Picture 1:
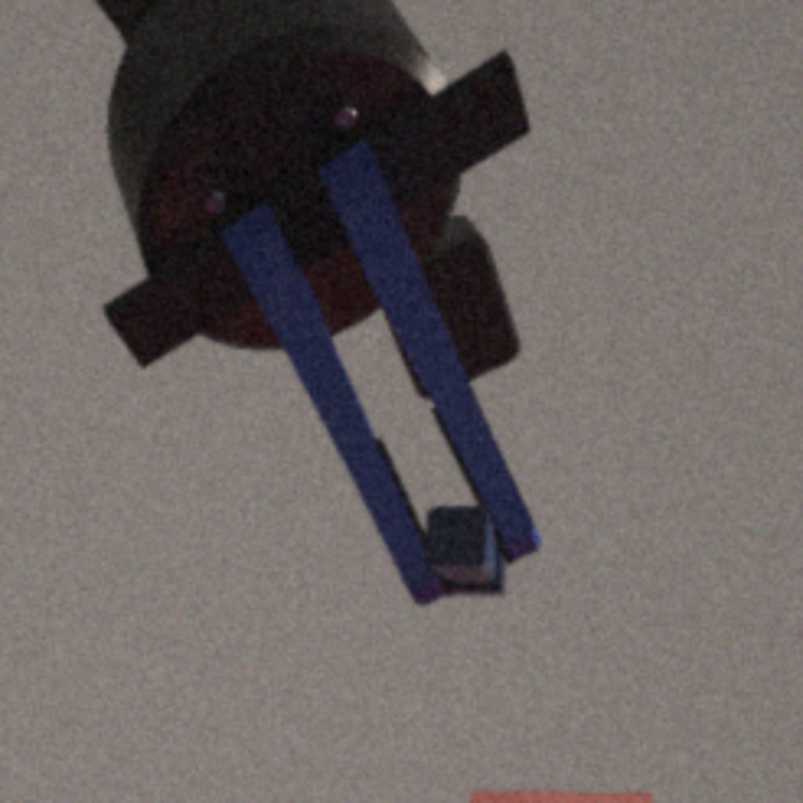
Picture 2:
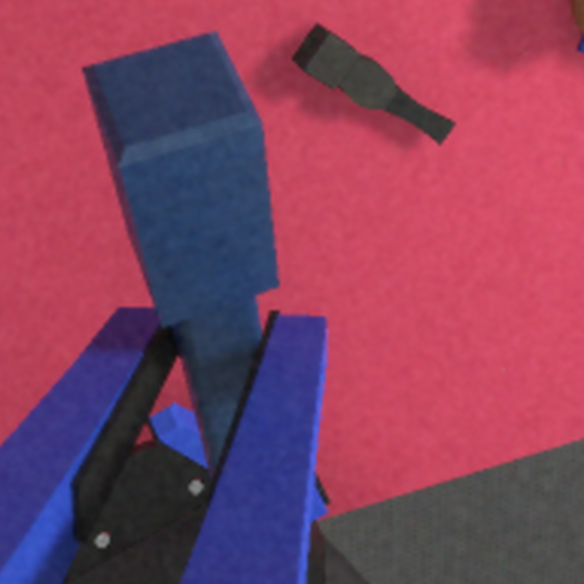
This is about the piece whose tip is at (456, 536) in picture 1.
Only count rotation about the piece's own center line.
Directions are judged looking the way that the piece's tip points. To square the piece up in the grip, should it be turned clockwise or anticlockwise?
clockwise
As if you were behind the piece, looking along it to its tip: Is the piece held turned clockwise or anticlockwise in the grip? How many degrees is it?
27 degrees anticlockwise
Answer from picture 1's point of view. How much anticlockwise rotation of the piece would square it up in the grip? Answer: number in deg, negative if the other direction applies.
27
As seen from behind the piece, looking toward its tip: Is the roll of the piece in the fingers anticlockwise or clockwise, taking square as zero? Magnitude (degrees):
27 degrees anticlockwise
